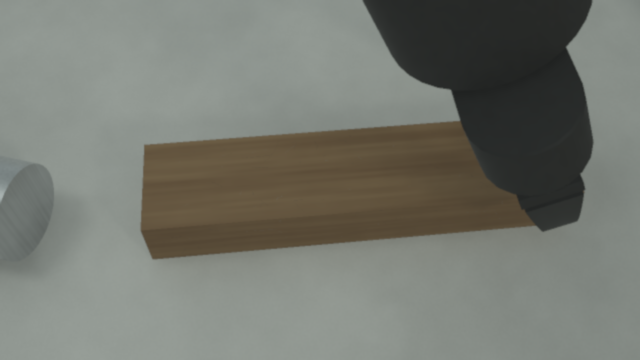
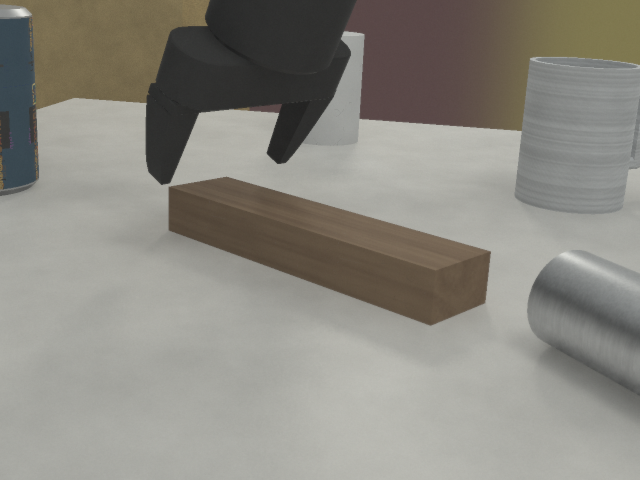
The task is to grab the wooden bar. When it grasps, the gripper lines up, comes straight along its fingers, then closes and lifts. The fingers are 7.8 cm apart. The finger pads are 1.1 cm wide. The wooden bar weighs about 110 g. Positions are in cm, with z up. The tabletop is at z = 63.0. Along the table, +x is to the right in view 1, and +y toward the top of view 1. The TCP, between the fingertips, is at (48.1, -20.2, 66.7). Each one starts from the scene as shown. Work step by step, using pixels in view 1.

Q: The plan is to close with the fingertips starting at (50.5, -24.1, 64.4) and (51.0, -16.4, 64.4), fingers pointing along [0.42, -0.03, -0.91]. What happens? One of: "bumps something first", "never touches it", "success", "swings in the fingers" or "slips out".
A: Open fingertips: (584, 244) and (558, 98)
Their height above the table: 1.4 cm
Way in: clear.
The fingers overlap it by 1.4 cm from their tips.
Width at the pads: 4.2 cm
Once gripped, the pads press on it about 5° from head-on.
Weight: about 110 g
Center of mass: (358, 184)
The pads can hold that.
Answer: success

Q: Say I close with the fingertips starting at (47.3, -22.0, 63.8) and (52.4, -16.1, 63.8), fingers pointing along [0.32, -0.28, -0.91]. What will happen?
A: Open fingertips: (495, 206) and (583, 102)
Their height above the table: 0.8 cm
Way in: a finger hits the wooden bar at (474, 175).
Answer: A finger hits the wooden bar on the way in.

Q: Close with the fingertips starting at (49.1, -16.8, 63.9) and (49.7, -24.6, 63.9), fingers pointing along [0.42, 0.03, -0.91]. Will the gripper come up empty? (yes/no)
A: Open fingertips: (519, 112) and (564, 261)
Their height above the table: 0.9 cm
Way in: clear.
The fingers overlap it by 2.0 cm from their tips.
Width at the pads: 4.1 cm
Once gripped, the pads press on it head-on.
Weight: about 110 g
Center of mass: (358, 184)
The pads can hold that.
Answer: no

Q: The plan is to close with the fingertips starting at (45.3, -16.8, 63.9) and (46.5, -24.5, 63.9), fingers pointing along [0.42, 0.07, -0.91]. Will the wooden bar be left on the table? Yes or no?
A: Open fingertips: (437, 111) and (485, 258)
Their height above the table: 0.9 cm
Way in: clear.
The fingers overlap it by 2.0 cm from their tips.
Width at the pads: 4.2 cm
Once gripped, the pads press on it head-on.
Weight: about 110 g
Center of mass: (358, 184)
The pads can hold that.
Answer: No
